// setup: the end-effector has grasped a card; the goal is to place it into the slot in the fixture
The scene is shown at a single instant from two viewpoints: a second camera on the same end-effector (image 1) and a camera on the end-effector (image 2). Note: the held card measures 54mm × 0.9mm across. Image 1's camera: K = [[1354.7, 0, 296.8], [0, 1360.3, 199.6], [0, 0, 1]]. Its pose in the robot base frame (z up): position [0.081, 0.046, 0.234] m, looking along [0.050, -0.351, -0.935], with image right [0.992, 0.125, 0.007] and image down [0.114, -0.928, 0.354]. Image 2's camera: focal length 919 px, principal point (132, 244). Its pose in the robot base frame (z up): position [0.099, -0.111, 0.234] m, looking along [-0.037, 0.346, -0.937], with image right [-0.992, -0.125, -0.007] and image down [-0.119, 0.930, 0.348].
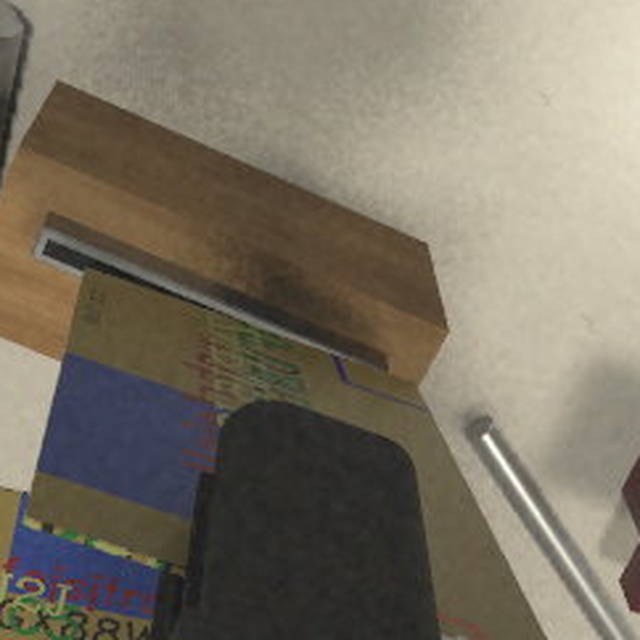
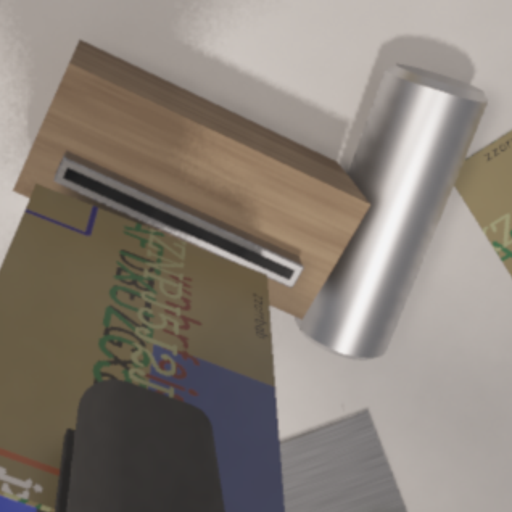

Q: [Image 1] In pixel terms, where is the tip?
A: (252, 328)
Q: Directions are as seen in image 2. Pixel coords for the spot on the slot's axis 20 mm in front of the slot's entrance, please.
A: (185, 257)
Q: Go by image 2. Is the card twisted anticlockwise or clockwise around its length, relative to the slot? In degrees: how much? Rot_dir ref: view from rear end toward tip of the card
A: Anticlockwise, 3°
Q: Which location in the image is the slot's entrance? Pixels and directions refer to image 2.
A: (181, 225)
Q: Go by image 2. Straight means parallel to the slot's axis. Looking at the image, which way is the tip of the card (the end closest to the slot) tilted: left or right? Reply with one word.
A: right
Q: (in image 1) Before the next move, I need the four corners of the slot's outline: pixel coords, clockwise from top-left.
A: (48, 238), (377, 377), (369, 392), (41, 254)
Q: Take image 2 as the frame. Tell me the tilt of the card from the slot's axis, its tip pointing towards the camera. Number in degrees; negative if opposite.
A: 8
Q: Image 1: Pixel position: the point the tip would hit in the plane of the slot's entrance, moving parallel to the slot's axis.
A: (253, 317)
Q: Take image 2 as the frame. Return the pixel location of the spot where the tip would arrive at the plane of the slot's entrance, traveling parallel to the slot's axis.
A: (152, 224)
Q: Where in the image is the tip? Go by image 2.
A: (152, 230)
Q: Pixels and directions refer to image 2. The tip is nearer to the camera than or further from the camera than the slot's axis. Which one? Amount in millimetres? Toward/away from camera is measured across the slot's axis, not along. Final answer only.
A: Nearer, 0.6 mm
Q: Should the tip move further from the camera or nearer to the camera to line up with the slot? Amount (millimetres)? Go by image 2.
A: Further, 0.6 mm
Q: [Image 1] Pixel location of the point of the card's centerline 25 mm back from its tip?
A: (263, 383)
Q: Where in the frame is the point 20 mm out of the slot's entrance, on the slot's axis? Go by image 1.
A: (205, 378)
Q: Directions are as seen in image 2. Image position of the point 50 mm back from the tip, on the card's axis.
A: (131, 370)
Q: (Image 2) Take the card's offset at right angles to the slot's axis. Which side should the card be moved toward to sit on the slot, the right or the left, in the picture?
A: right
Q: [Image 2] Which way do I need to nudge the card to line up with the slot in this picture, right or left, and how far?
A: Right, 6.3 mm
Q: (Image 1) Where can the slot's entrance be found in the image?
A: (212, 317)
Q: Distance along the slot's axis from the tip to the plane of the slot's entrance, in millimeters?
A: 3.8 mm
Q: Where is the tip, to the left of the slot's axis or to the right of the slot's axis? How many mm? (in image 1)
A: Right, 6.3 mm
